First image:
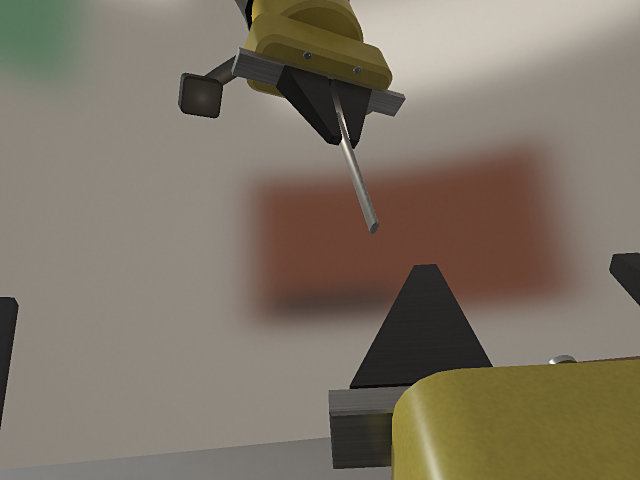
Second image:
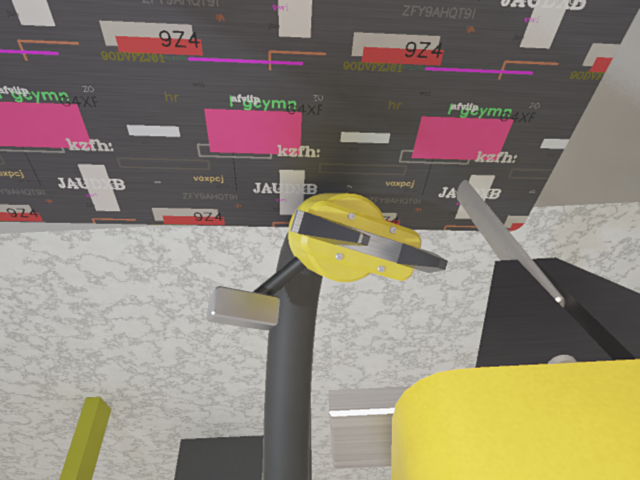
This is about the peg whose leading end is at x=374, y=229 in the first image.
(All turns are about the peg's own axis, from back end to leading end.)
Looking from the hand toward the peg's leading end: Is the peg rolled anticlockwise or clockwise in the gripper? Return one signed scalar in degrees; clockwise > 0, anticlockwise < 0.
13
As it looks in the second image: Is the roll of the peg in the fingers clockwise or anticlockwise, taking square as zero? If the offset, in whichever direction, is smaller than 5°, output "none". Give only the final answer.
Clockwise
